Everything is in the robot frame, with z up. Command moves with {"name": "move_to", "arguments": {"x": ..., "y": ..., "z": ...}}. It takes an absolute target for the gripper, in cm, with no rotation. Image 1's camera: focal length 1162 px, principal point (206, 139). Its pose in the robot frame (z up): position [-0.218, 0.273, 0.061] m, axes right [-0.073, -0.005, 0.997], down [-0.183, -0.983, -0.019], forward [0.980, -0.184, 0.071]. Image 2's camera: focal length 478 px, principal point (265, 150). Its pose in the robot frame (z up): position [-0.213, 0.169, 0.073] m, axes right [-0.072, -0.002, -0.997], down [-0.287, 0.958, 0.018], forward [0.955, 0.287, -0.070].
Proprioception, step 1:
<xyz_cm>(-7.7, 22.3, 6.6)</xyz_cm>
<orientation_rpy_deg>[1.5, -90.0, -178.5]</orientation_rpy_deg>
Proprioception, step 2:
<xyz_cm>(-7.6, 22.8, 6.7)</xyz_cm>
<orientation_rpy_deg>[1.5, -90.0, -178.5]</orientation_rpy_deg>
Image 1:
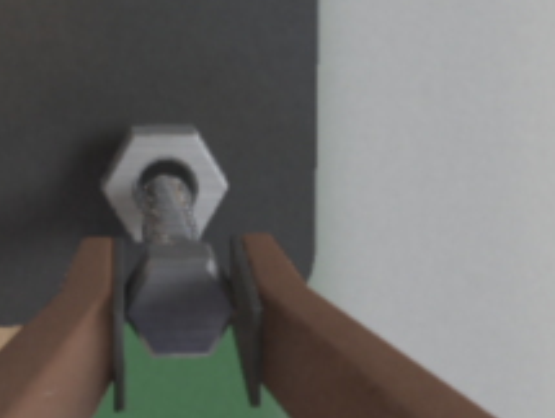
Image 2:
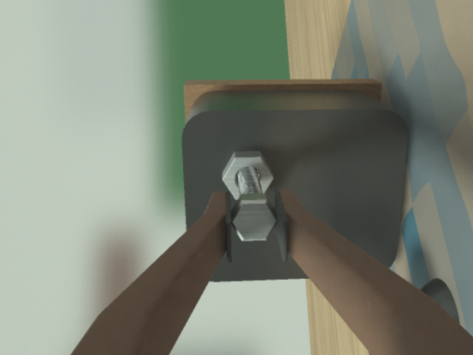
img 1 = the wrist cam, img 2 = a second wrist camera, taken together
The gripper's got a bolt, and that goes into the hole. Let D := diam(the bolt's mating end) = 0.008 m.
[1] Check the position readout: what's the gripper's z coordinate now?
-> 6.7 cm
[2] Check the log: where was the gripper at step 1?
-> (-7.7, 22.3, 6.6)
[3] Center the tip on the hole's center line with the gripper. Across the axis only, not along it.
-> {"name": "move_to", "arguments": {"x": -7.6, "y": 23.0, "z": 6.7}}
